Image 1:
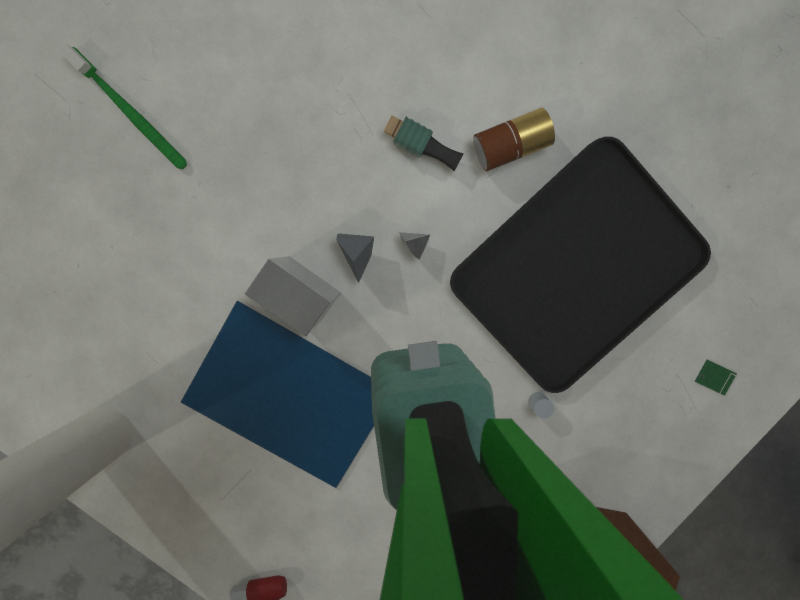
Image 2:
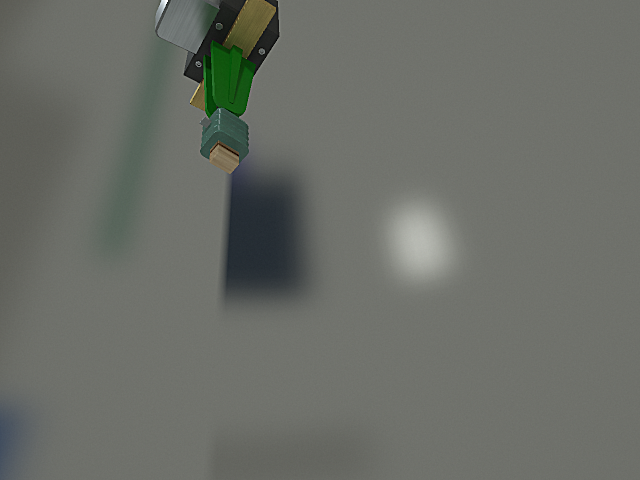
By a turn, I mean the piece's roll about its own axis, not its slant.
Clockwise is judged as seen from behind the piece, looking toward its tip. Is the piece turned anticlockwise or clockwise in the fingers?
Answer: Anticlockwise
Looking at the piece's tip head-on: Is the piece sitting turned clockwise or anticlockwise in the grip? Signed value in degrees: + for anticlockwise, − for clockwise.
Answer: -7
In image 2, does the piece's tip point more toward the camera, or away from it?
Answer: Toward
